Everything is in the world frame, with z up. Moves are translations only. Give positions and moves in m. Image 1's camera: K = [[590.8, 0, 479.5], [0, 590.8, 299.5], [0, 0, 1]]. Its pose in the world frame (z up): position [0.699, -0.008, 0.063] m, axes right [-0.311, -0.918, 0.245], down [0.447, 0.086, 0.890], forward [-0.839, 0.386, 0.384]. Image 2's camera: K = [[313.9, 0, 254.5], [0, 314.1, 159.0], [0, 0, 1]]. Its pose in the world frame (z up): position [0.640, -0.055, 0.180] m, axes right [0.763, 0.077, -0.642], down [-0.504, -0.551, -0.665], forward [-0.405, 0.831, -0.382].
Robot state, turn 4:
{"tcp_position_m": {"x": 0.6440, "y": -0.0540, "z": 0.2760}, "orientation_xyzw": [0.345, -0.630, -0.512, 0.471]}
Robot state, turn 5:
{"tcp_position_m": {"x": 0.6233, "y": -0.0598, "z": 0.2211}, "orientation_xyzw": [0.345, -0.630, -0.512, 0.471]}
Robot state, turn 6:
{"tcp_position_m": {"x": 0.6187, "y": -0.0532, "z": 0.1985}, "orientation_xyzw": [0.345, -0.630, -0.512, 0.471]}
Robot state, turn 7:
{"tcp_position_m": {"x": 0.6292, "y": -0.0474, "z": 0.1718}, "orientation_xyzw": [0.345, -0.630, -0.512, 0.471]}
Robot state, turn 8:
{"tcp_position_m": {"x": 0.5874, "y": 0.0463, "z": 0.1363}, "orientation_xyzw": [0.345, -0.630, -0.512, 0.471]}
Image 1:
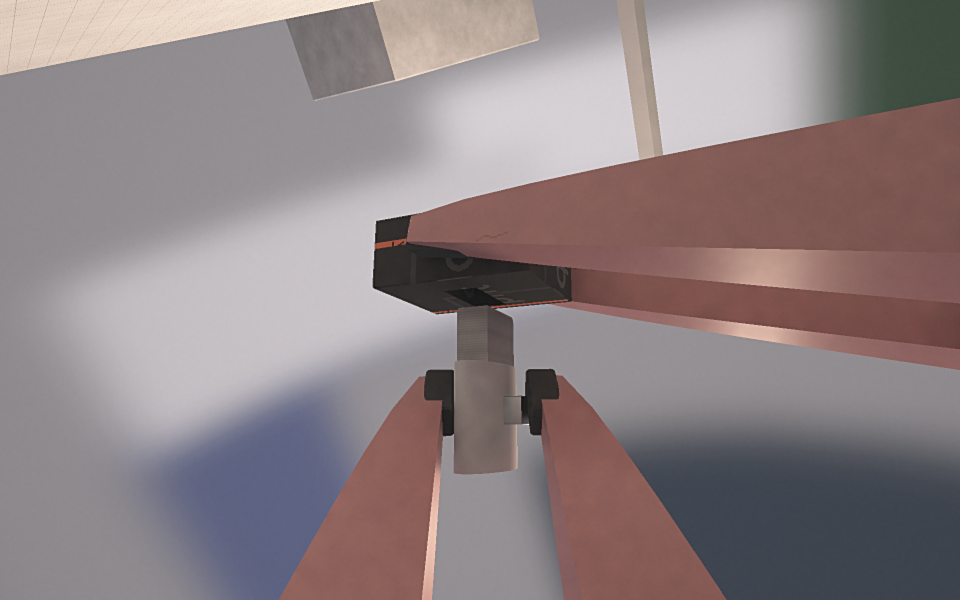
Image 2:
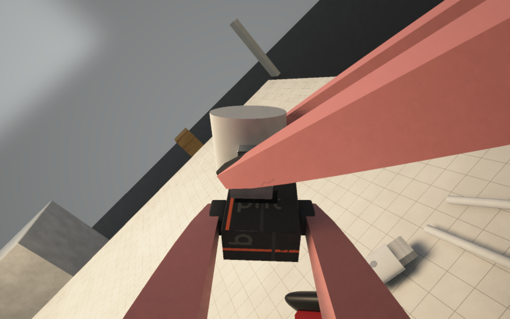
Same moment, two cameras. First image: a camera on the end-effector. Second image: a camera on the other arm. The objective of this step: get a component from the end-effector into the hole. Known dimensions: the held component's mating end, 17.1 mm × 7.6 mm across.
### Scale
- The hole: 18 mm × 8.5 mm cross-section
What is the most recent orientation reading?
[0.345, -0.630, -0.512, 0.471]
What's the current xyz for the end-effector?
{"x": 0.5874, "y": 0.0463, "z": 0.1363}
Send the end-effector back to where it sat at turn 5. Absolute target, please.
{"x": 0.6233, "y": -0.0598, "z": 0.2211}
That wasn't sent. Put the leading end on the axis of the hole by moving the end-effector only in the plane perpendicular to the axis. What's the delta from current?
{"x": 0.0013, "y": 0.0019, "z": -0.0011}
